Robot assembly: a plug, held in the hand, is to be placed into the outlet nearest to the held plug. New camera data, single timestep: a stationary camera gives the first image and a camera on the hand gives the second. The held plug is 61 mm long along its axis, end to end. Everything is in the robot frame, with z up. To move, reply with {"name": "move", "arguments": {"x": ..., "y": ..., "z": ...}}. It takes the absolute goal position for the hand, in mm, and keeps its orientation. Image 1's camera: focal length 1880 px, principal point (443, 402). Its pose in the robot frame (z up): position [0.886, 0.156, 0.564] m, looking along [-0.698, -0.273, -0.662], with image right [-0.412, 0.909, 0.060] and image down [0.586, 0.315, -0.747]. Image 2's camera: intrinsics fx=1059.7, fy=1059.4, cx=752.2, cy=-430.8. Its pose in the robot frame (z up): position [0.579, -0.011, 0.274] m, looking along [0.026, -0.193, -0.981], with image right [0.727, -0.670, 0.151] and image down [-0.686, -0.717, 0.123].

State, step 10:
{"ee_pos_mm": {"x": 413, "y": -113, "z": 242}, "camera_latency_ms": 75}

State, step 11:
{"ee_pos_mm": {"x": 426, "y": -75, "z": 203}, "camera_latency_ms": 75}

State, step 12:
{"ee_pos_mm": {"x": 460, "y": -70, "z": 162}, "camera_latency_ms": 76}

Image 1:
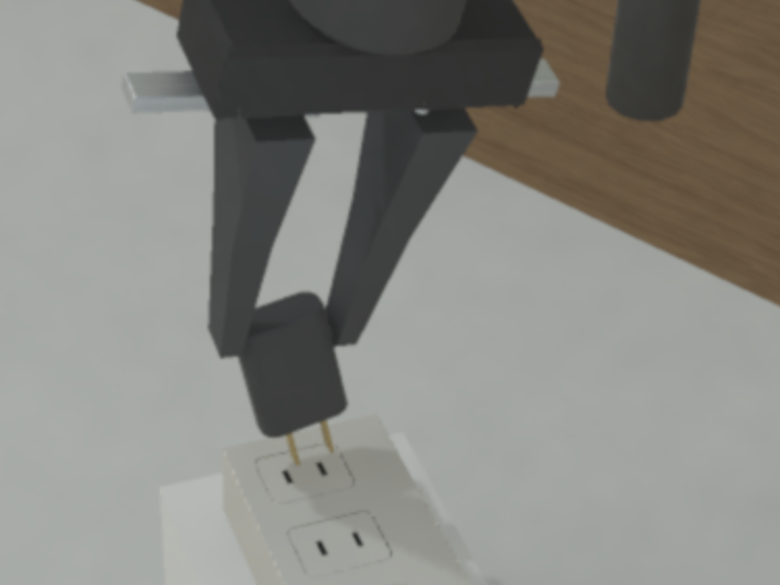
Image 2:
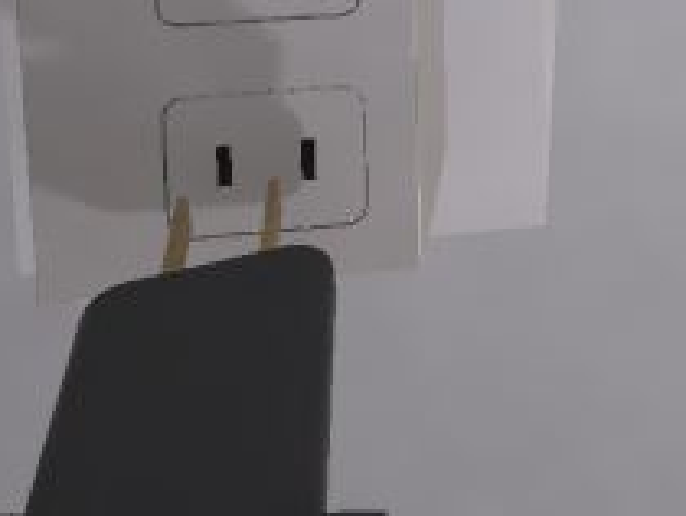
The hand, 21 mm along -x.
{"name": "move", "arguments": {"x": 439, "y": -70, "z": 162}}

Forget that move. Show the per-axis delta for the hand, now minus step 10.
{"x": 47, "y": 43, "z": -80}

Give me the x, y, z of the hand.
{"x": 460, "y": -70, "z": 162}
